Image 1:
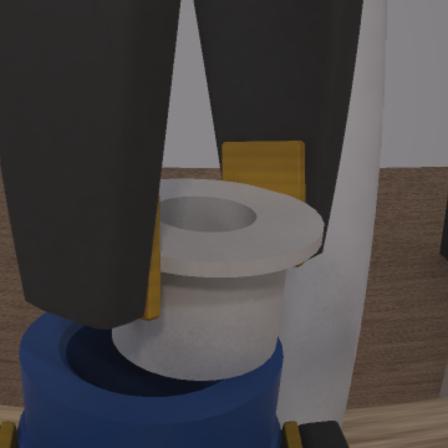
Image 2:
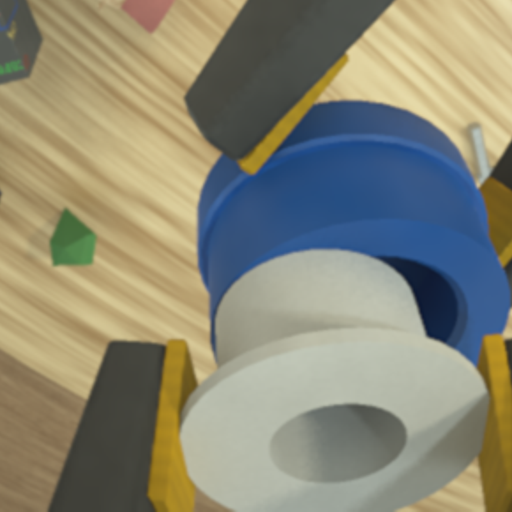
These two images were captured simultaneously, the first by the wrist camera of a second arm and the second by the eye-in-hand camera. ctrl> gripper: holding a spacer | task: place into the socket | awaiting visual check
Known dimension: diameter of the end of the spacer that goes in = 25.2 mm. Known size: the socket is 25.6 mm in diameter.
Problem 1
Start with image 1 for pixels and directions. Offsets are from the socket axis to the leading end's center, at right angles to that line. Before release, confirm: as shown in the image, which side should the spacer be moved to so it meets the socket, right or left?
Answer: Left
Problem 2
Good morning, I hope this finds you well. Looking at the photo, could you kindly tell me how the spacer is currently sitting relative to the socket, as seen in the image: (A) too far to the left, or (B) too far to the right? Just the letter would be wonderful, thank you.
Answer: B
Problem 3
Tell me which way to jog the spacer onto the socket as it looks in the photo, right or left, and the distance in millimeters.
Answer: Left, 6.4 millimeters
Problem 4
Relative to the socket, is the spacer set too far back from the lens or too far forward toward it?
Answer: Too far back from the lens, 2.5 mm.
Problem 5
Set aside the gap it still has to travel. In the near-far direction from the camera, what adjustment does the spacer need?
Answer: Move it nearer the camera.
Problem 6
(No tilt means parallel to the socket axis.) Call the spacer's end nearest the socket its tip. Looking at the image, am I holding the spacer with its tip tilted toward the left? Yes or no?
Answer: Yes
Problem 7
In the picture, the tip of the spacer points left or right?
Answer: left
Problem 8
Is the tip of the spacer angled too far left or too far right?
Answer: Too far left
